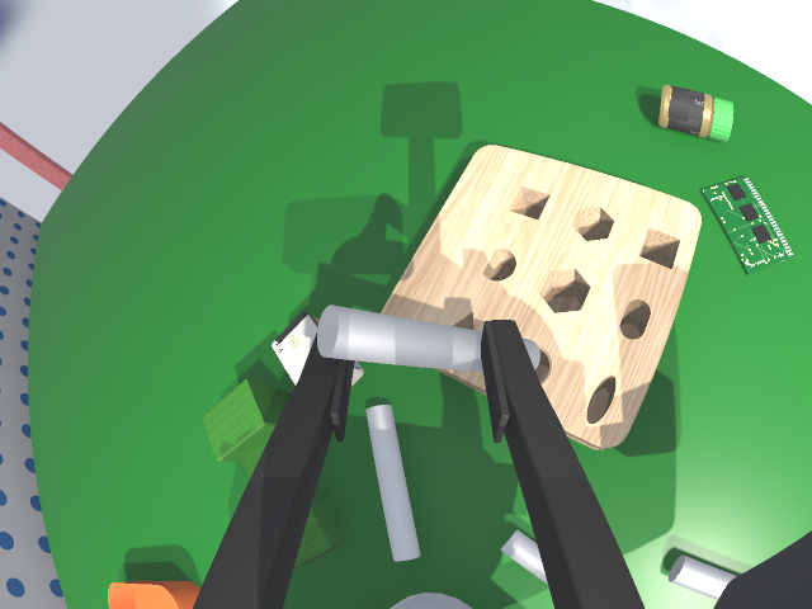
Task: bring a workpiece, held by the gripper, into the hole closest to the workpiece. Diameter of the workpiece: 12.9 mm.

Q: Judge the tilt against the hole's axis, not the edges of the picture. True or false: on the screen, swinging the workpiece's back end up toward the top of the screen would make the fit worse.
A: False
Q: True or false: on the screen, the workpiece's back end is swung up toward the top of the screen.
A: False
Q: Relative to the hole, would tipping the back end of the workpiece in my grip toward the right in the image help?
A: Yes
